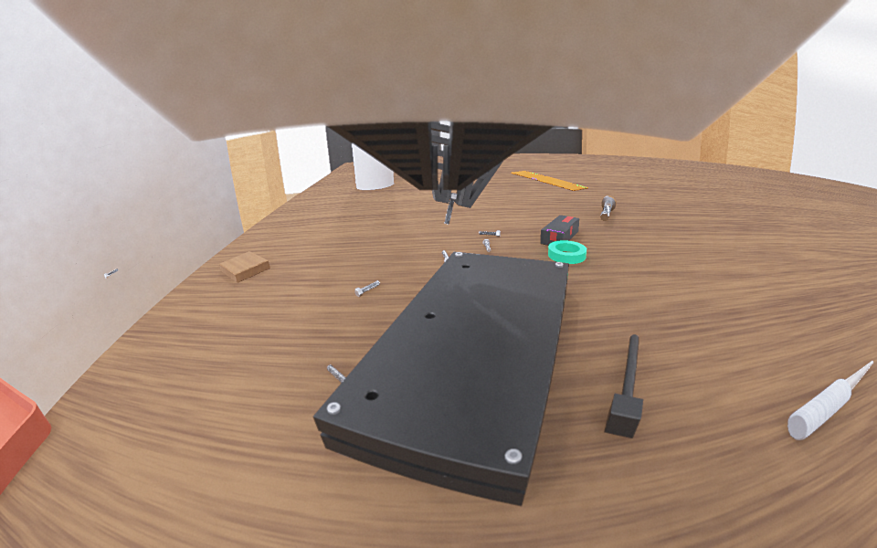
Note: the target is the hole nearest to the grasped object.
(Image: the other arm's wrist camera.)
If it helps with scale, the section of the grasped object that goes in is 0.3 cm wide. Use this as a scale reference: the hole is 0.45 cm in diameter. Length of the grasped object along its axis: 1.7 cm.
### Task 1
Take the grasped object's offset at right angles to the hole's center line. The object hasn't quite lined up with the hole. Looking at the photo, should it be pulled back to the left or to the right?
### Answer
It should be pulled back to the right.
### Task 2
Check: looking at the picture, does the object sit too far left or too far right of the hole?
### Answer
Too far left
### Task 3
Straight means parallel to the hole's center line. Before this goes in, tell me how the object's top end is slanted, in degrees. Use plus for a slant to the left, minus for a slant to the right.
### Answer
-15.1°
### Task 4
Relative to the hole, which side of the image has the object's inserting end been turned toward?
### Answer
Left
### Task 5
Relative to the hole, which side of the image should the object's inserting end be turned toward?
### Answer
Right
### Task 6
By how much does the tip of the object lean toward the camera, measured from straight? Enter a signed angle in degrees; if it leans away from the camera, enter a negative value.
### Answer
9.0°
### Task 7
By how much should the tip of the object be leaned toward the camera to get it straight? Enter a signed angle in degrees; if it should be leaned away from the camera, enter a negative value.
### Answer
-9.0°
